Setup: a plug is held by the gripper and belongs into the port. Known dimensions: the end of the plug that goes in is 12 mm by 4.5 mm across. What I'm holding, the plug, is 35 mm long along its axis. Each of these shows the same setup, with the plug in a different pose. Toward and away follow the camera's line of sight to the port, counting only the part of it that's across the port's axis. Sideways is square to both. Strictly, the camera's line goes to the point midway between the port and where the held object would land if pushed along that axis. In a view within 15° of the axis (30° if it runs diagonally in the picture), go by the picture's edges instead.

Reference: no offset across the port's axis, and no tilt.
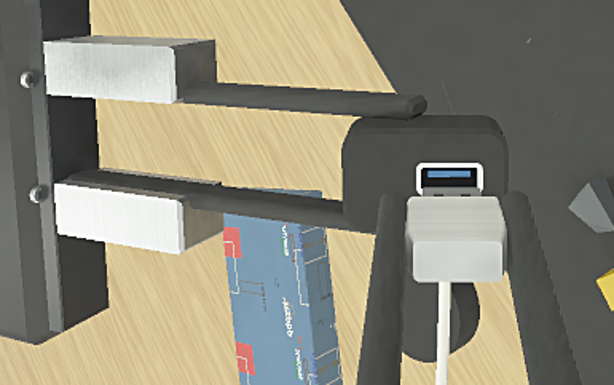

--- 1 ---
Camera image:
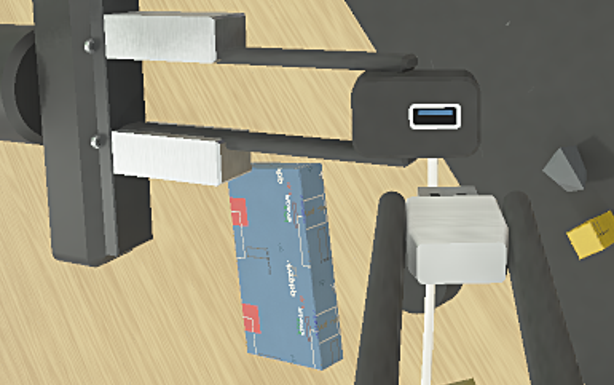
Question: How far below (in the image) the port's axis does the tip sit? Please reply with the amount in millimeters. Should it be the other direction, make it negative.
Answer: 3

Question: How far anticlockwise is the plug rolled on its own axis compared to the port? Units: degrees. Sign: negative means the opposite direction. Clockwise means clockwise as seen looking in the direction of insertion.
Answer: 0

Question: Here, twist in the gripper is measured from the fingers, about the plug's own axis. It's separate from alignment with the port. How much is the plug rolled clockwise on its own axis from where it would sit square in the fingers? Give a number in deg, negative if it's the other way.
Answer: 0

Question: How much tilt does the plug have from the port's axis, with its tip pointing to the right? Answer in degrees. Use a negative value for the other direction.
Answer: -2

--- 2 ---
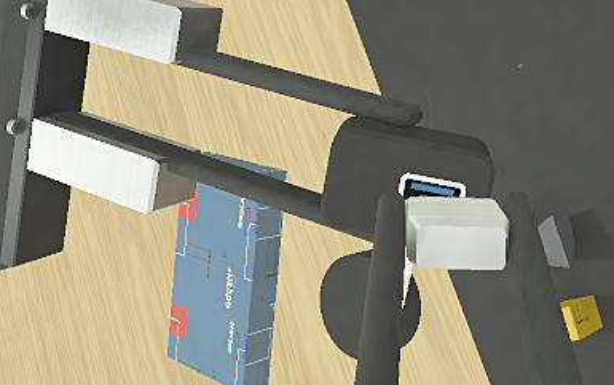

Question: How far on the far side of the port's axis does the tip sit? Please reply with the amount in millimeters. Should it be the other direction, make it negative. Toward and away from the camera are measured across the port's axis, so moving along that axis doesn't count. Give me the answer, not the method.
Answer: -2

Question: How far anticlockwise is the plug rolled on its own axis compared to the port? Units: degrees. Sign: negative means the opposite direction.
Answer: 9

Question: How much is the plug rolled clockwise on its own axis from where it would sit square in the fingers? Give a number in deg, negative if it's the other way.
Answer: 2

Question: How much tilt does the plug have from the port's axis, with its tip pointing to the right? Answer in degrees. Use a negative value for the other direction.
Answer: -3

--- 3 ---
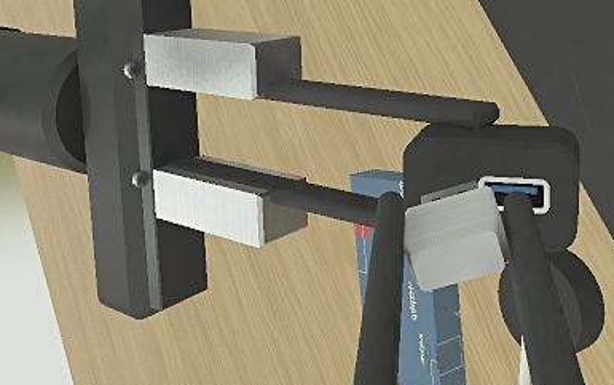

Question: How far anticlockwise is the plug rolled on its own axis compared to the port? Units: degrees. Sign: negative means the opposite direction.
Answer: 16

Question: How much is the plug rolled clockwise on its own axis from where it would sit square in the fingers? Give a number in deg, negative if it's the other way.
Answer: -16

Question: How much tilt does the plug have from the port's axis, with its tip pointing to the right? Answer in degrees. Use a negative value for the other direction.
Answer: -10

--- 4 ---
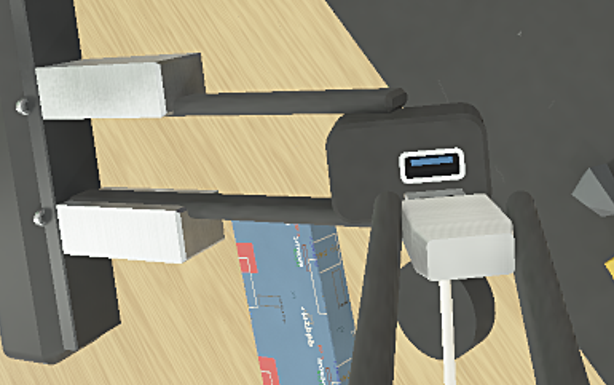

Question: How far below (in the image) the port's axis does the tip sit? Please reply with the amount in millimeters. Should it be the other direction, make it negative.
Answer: 2

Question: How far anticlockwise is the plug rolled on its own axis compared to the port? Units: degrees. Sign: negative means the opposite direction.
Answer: -3

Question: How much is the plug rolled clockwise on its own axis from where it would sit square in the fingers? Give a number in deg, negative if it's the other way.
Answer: -2

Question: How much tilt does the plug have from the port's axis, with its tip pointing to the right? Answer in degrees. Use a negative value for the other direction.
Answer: -10

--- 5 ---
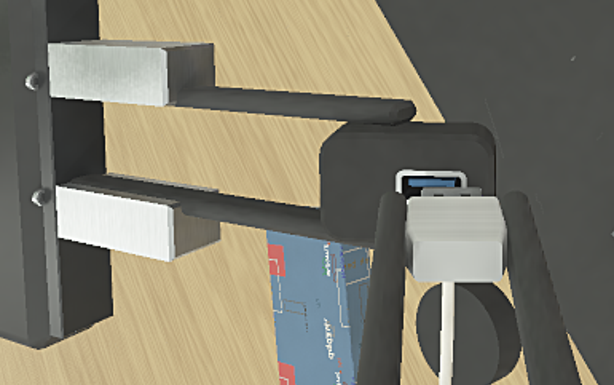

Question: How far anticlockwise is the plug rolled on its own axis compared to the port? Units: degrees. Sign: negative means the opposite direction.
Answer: 0

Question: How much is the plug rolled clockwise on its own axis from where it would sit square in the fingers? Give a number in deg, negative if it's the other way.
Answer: 0

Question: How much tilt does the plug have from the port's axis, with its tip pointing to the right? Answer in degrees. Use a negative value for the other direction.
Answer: -6

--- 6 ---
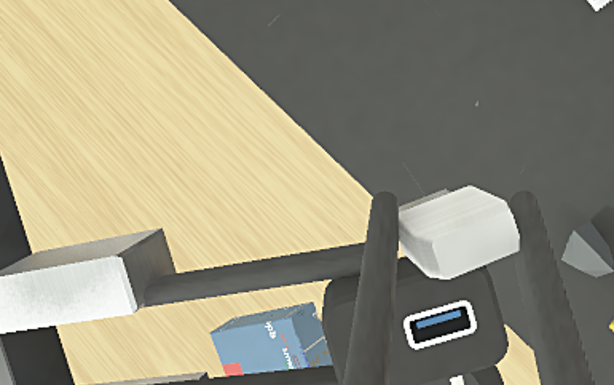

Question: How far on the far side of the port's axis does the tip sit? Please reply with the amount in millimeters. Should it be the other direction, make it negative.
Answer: -26

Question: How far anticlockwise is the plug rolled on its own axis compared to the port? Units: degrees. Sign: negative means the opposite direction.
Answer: 2

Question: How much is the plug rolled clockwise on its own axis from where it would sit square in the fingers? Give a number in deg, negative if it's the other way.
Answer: -18

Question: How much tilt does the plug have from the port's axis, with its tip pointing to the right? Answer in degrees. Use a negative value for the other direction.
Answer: -11

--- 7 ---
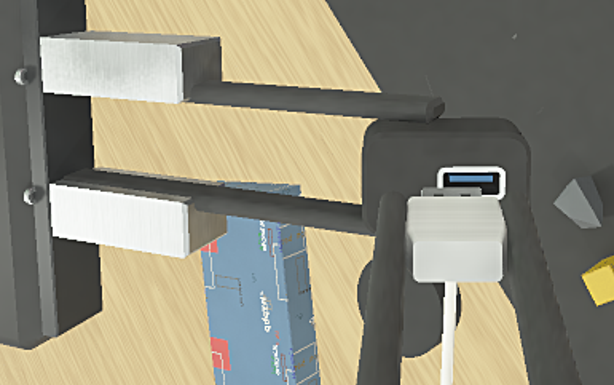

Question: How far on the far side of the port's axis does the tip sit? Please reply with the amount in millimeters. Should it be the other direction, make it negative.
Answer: -2

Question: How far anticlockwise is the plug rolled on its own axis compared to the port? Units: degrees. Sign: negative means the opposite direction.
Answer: 1

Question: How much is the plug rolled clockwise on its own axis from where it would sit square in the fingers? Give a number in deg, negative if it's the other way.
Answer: 0

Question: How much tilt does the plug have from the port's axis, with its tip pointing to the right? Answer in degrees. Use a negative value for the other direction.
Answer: 2
